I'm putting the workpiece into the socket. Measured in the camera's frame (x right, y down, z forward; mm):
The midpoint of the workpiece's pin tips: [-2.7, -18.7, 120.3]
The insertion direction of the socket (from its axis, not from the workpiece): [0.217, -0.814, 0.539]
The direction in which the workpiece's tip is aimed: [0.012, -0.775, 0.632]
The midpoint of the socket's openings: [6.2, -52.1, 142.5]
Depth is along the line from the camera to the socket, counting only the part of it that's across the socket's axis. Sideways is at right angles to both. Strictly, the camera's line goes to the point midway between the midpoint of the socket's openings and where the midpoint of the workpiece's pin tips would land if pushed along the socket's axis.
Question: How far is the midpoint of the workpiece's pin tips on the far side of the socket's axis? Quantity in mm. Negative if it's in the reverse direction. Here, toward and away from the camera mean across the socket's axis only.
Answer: -0.1
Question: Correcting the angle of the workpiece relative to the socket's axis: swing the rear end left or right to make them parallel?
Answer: left
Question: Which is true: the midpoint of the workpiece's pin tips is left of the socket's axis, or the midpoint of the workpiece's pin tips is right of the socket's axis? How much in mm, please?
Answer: 0.0 mm
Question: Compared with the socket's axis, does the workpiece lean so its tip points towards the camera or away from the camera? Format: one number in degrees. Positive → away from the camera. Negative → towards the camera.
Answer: 8
